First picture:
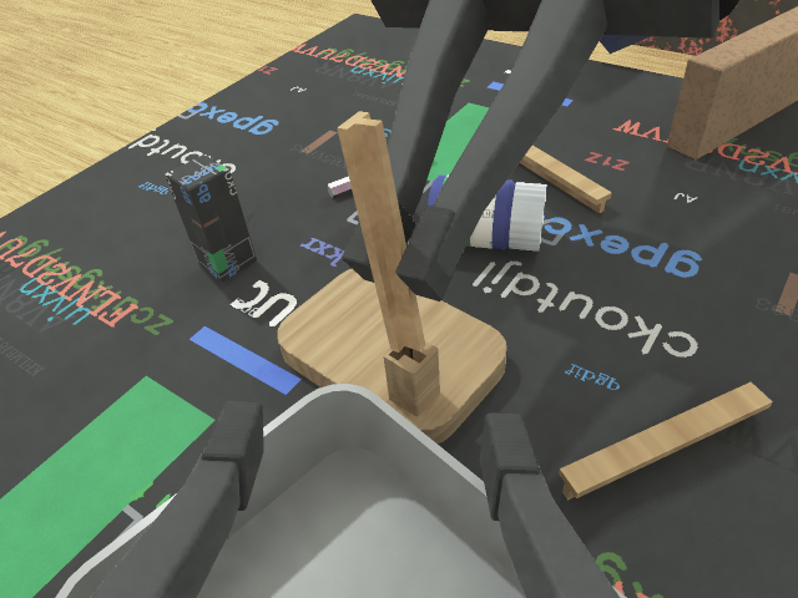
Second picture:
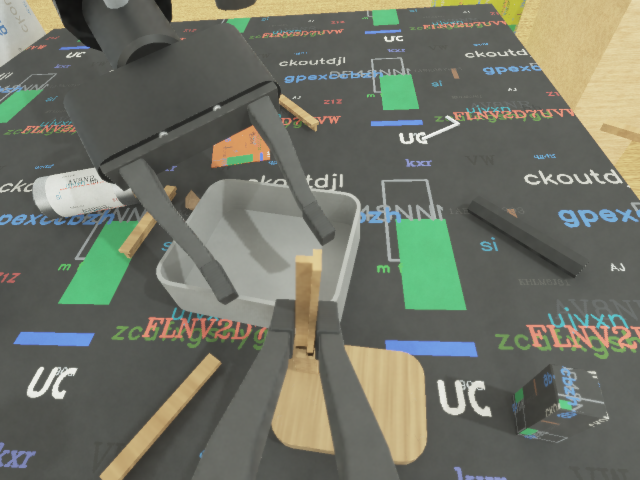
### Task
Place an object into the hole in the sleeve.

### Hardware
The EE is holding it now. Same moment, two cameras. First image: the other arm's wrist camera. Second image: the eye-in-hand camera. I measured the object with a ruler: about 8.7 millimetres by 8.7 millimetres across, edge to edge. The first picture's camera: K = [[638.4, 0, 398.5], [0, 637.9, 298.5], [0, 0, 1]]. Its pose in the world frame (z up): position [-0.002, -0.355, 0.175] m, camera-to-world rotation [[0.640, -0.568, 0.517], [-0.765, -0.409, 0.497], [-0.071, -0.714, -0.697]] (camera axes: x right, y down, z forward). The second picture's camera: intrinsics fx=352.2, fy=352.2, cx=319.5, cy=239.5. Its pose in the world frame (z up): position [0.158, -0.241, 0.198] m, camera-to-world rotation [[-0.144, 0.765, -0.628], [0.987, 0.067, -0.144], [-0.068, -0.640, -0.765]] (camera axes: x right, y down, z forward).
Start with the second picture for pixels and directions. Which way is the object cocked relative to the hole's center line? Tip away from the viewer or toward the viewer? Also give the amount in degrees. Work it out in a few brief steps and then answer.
Tip at [304, 343]
50 mm back along its center line: [307, 290]
If it were straight, that would be at [291, 288]
The difference has a component of 5.5 px toward the viewer
At about 2.24 px/mm, that's 5.5 / 2.24 = 2.5 mm
Its upper end leans asin(2.5 / 50) = 3° that way, so its tip points away from the viewer
Final answer: away, 3°

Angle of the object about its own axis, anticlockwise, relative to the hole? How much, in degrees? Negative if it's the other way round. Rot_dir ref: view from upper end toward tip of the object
7

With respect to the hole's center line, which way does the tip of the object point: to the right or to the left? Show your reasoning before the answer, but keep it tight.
Tip at [304, 343]
50 mm back along its center line: [307, 290]
If it were straight, that would be at [291, 288]
The difference has a component of 15.0 px to the right
At about 2.65 px/mm, that's 15.0 / 2.65 = 5.7 mm
Its upper end leans asin(5.7 / 50) = 7° that way, so its tip points to the left
Final answer: left

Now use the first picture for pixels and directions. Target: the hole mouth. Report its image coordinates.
[410, 352]

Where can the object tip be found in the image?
[410, 344]

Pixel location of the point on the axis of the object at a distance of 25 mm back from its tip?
[396, 278]

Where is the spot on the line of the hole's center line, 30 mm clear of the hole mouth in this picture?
[404, 278]

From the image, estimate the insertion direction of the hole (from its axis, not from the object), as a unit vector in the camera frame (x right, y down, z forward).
[0.07, 0.71, 0.70]

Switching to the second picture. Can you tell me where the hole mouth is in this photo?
[305, 345]

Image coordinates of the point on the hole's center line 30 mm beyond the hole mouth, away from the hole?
[298, 317]

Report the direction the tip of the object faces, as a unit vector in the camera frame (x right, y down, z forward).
[-0.05, 0.63, 0.78]

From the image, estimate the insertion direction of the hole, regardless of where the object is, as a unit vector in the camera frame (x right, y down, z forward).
[0.07, 0.64, 0.77]

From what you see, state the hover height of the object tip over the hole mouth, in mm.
3.4 mm

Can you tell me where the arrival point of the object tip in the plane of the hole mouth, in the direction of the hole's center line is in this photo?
[305, 346]

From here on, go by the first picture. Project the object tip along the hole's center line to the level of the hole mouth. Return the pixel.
[411, 351]
